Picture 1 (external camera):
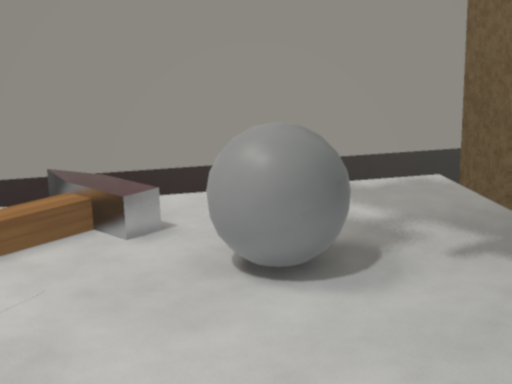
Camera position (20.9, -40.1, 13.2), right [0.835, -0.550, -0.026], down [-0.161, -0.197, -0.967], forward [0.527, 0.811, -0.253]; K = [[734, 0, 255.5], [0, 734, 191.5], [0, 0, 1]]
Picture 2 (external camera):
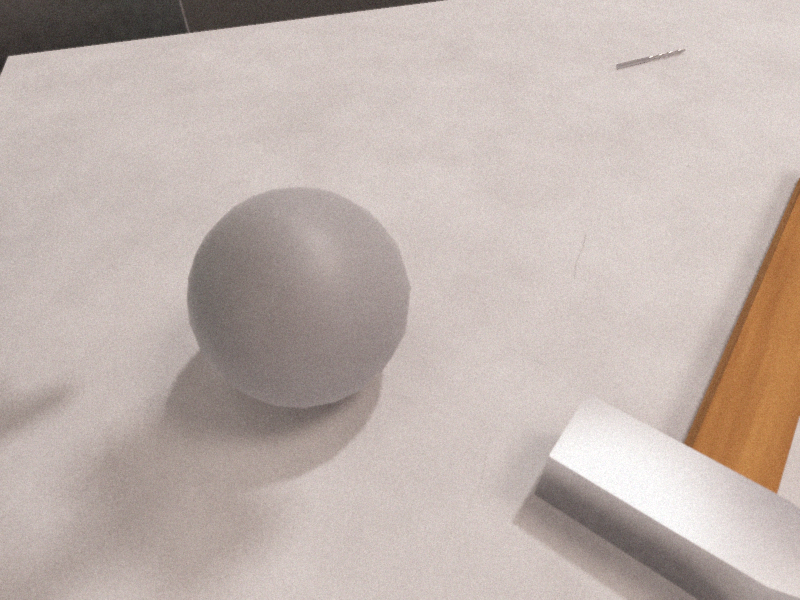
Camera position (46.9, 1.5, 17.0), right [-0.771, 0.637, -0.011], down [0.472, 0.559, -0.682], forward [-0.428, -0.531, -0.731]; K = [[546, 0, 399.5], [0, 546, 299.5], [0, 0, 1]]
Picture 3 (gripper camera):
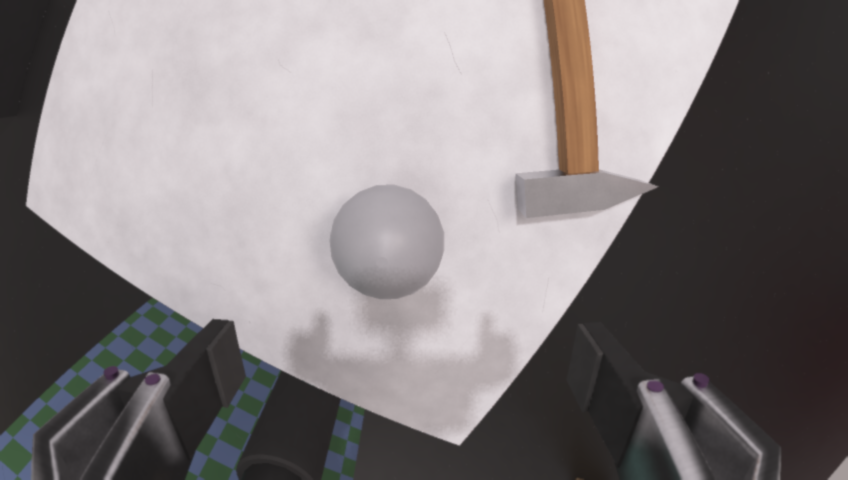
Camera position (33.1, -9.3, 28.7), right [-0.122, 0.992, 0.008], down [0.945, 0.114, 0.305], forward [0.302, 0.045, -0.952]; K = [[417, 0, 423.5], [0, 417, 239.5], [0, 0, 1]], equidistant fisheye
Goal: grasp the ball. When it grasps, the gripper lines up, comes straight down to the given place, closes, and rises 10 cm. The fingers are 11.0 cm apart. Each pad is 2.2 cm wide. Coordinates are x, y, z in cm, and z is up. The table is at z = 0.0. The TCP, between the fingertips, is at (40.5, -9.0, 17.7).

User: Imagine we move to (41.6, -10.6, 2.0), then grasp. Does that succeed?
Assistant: Yes

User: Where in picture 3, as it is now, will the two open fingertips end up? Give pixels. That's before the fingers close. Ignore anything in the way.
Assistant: (306, 235) and (467, 236)

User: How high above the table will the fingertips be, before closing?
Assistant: 2.0 cm

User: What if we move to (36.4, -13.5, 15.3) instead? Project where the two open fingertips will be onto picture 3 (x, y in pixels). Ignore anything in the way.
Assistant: (156, 200) and (448, 196)

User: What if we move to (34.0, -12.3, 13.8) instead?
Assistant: (200, 136) and (487, 128)
